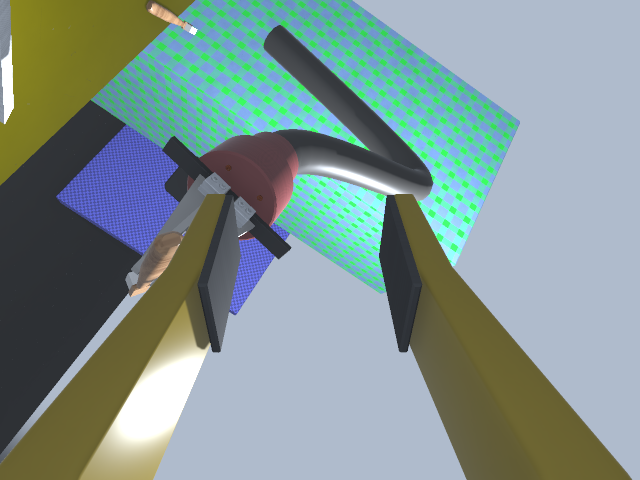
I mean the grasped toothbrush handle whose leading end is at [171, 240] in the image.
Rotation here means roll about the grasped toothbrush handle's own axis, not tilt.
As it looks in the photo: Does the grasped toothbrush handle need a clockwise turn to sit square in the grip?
No

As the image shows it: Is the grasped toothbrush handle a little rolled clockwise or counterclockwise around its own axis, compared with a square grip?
Clockwise

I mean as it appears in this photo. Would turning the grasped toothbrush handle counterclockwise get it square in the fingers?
Yes

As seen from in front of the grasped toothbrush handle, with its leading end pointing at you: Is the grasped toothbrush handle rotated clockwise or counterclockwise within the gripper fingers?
Clockwise
